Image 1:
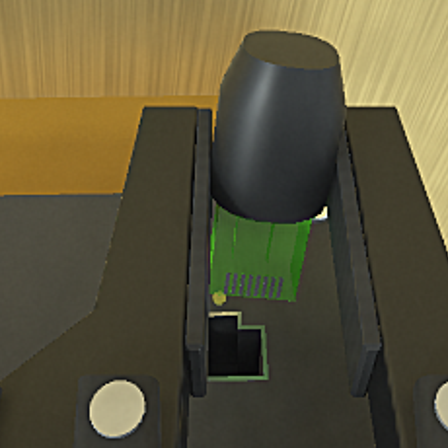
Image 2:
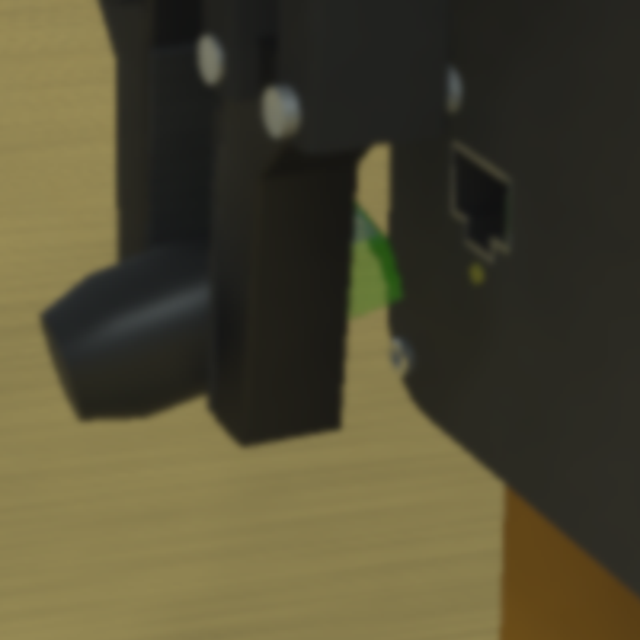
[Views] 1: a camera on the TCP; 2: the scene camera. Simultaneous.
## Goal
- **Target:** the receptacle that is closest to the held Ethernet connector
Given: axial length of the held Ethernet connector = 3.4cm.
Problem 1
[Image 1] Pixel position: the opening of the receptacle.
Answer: (219, 352)
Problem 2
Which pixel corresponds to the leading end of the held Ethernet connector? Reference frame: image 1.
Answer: (250, 281)
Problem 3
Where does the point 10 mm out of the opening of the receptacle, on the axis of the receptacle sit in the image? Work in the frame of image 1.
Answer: (218, 315)
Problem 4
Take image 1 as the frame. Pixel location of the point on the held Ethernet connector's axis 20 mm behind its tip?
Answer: (272, 156)
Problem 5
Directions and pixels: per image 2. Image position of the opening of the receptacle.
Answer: (480, 196)
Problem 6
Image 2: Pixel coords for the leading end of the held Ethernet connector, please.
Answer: (379, 245)
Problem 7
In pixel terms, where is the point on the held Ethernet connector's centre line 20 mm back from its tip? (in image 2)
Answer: (195, 315)
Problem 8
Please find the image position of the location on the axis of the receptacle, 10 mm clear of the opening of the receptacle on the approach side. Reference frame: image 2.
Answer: (392, 210)
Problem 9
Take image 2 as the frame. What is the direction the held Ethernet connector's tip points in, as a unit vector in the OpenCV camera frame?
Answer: [0.91, -0.33, 0.26]
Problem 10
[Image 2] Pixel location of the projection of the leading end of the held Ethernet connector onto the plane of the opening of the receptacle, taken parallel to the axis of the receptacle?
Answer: (460, 232)
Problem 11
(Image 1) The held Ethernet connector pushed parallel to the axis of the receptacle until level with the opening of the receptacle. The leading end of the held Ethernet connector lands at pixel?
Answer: (248, 316)
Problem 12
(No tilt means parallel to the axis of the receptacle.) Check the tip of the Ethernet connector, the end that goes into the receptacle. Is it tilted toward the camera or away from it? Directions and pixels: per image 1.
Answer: Toward the camera
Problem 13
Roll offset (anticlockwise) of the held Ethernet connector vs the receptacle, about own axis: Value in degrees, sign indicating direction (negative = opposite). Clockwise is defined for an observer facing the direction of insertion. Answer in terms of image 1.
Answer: -1.3
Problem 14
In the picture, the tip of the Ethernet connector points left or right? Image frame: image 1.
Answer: left
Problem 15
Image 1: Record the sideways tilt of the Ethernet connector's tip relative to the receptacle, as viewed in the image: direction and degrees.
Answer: Left, 7.2°
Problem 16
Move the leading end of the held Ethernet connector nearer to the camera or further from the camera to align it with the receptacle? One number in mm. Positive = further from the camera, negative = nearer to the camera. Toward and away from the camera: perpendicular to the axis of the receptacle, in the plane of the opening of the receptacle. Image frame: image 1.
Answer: -5.5
